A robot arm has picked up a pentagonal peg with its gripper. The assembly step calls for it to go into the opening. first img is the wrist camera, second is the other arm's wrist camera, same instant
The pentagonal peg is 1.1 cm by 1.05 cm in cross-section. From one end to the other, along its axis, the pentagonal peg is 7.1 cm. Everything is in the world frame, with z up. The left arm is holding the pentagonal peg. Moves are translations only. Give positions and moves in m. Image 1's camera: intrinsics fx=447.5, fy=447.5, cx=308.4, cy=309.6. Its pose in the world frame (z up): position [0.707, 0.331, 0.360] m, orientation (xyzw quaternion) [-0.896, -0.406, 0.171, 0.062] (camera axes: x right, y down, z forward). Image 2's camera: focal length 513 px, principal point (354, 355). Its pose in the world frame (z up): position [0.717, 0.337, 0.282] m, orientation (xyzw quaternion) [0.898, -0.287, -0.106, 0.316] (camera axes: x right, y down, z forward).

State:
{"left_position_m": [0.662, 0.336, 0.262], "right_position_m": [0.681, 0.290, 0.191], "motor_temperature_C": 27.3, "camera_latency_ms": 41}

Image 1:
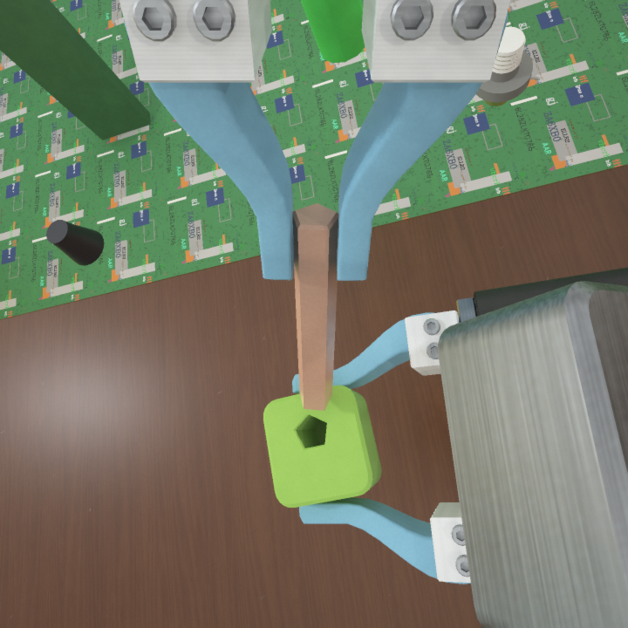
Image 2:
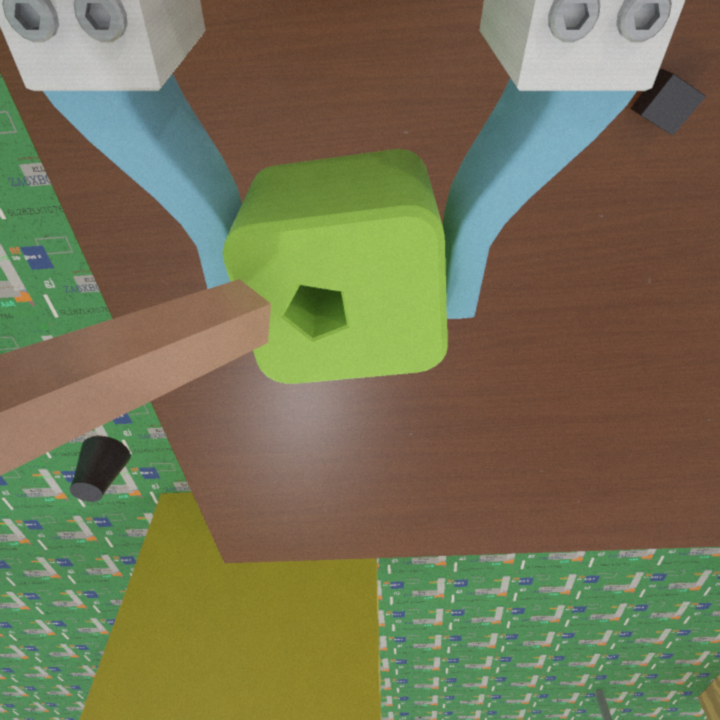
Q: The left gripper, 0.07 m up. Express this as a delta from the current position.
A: [0.000, 0.000, 0.070]

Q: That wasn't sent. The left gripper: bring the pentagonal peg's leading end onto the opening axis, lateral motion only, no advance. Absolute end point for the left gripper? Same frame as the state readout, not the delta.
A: [0.669, 0.327, 0.262]
